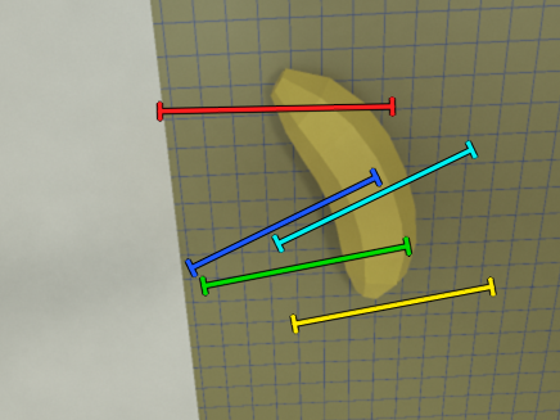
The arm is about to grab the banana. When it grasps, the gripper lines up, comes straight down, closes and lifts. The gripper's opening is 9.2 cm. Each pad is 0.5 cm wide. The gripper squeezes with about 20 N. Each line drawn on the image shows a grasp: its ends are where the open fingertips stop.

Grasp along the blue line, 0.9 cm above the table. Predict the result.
A finger hits the banana on the way in.
